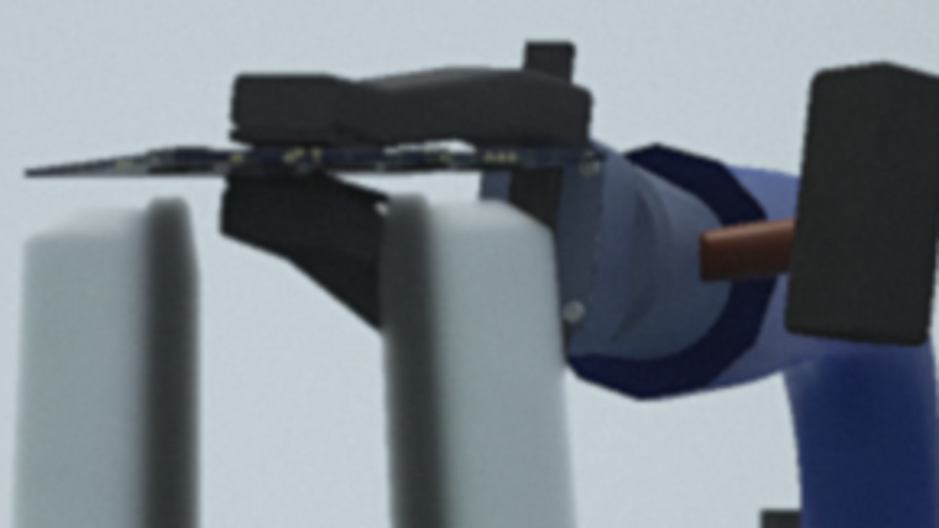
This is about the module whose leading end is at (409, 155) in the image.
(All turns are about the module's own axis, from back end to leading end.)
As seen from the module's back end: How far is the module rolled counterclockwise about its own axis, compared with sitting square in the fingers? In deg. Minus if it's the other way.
-9
